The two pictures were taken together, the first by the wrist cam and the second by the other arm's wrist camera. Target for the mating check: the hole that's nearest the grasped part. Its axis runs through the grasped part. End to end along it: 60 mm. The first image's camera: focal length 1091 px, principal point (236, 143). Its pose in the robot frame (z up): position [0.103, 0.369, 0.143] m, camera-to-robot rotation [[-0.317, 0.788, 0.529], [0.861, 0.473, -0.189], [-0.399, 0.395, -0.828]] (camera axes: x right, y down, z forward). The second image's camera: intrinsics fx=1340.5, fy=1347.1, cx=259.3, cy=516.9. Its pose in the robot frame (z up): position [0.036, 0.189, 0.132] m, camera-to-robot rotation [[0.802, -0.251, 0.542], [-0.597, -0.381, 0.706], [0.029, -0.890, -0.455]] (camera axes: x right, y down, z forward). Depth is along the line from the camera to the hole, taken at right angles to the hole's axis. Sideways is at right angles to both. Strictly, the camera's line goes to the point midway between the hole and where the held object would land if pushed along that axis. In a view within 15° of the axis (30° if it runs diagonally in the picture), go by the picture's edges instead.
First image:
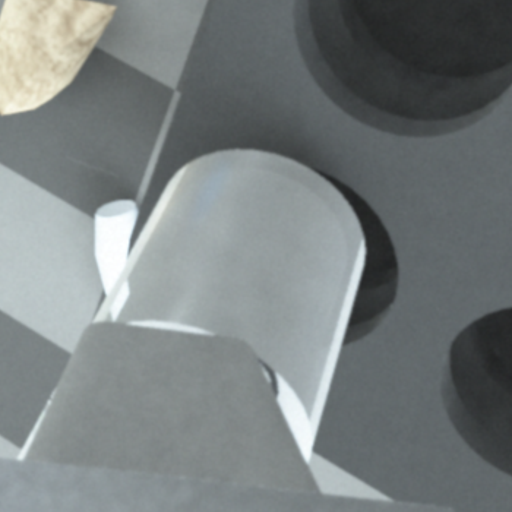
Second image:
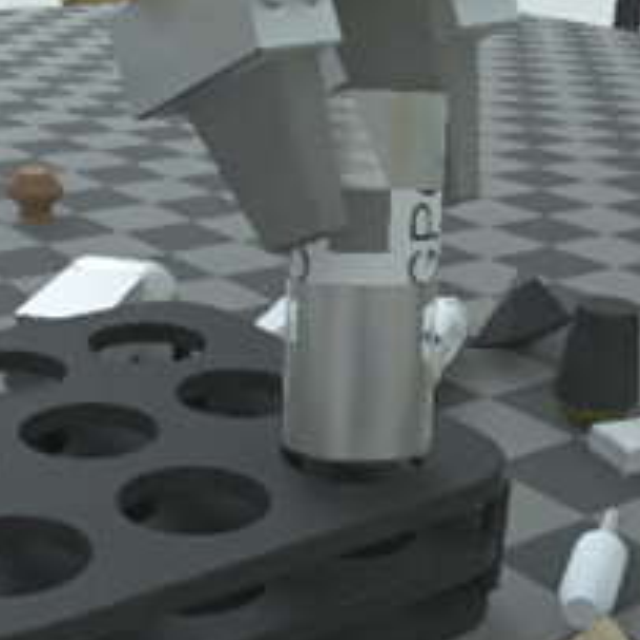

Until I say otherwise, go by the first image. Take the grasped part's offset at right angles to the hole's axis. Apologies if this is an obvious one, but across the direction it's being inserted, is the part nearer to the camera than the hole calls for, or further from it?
nearer
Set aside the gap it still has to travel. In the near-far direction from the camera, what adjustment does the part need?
Move it farther from the camera.
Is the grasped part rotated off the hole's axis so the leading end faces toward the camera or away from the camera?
Toward
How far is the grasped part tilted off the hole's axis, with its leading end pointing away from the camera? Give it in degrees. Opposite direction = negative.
-5
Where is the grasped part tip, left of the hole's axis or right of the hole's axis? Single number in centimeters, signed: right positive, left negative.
-0.5
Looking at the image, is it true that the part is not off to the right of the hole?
Yes
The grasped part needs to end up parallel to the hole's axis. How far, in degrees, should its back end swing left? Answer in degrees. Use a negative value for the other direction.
11
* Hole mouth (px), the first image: (296, 258)
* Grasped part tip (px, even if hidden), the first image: (262, 231)
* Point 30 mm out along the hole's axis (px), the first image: (193, 399)
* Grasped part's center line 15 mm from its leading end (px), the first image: (227, 315)
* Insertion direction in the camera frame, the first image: [0.40, -0.40, 0.83]
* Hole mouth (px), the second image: (351, 452)
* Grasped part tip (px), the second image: (355, 449)
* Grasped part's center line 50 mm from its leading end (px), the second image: (366, 155)
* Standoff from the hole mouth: 0.3 cm
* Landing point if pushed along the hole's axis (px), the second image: (354, 466)
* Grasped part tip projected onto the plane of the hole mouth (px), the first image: (272, 219)
